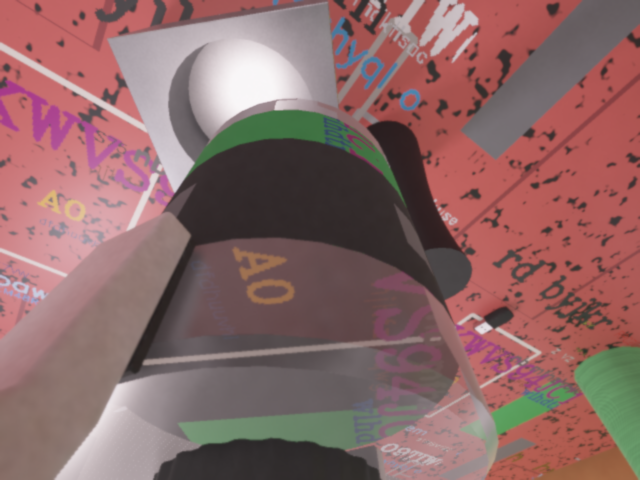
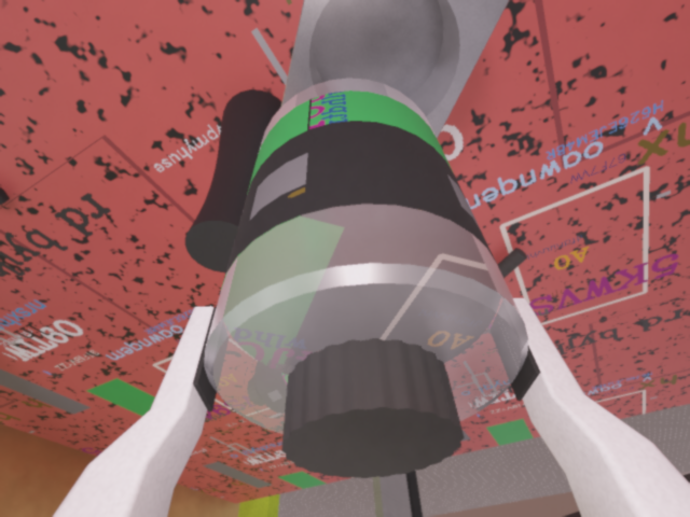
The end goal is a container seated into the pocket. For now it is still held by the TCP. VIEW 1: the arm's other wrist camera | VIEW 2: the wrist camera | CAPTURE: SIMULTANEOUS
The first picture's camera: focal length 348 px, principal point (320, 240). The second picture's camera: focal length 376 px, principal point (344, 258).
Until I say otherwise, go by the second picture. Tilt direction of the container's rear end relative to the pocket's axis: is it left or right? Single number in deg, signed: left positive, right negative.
0

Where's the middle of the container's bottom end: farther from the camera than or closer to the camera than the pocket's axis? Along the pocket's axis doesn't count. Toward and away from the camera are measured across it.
Farther

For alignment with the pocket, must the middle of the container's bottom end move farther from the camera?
No

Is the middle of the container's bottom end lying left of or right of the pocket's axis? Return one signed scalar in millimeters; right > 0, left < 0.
-21.8

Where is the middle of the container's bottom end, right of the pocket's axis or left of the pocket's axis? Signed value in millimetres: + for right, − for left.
-21.8
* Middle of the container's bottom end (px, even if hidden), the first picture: (295, 195)
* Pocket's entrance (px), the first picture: (243, 121)
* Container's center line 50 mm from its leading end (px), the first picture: (286, 307)
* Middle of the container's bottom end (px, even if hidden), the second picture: (348, 168)
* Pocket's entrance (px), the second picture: (384, 62)
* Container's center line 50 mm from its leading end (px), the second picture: (356, 265)
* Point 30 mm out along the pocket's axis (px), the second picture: (393, 87)
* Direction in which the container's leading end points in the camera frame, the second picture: [-0.04, -0.68, 0.73]
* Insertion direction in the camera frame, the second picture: [-0.04, -0.68, 0.73]
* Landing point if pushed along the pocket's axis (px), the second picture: (343, 109)
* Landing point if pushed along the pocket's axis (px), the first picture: (300, 137)

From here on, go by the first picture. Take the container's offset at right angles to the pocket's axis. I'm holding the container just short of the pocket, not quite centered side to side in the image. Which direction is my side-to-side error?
Rightward.

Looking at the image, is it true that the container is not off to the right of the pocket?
No
